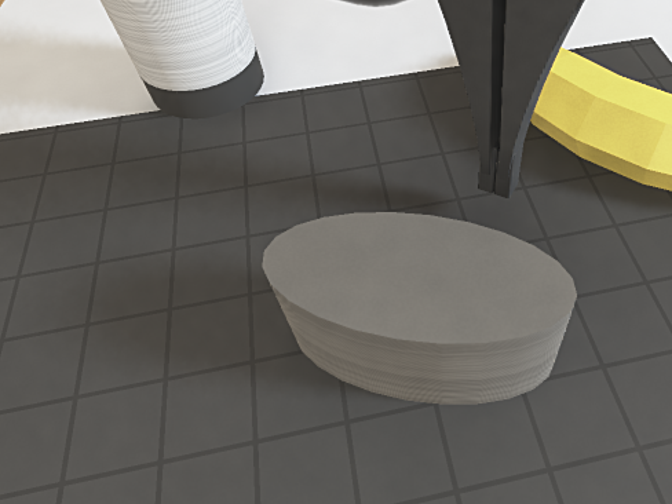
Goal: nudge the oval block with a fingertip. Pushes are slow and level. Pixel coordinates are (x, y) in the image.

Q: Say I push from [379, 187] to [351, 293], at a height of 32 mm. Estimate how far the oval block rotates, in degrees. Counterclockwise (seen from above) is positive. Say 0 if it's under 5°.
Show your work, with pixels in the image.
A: In the image, it goes mostly down.
The center of mass is at [418, 310]. Projected to the push's height, it's at [416, 287].
The push's line passes left of the center of mass.
Pushing down, left of the center of mass, turns it counterclockwise.
Answer: 34
